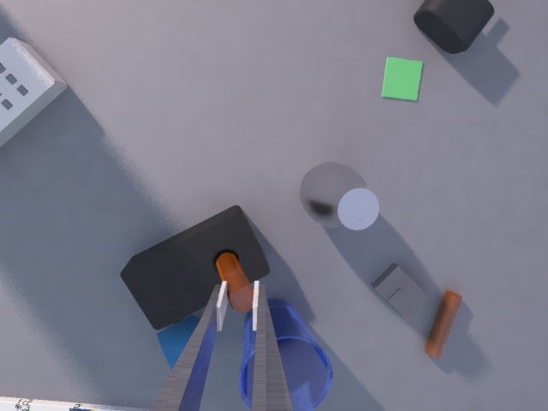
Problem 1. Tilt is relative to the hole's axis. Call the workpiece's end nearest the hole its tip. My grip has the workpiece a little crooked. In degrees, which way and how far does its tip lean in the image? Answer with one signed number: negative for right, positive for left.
7.8°
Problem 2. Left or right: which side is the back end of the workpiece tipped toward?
Right
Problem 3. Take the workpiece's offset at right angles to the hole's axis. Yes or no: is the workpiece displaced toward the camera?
Yes
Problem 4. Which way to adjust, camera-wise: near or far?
Far.
